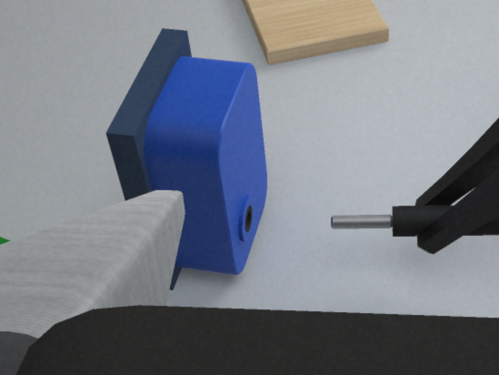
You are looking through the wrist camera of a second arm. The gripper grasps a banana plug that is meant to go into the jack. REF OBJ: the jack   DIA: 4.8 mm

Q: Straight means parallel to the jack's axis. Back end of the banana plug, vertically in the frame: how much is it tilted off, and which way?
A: 8°, up

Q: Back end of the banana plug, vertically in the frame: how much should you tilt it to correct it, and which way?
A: 8°, down

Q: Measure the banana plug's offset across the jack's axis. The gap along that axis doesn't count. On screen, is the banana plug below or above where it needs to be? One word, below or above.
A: above

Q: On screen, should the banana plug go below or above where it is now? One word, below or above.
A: below

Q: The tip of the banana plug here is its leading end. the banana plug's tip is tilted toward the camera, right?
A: yes

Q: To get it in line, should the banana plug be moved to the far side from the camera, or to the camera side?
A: To the far side from the camera, 2 mm.

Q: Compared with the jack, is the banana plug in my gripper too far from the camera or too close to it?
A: It's too close to the camera.
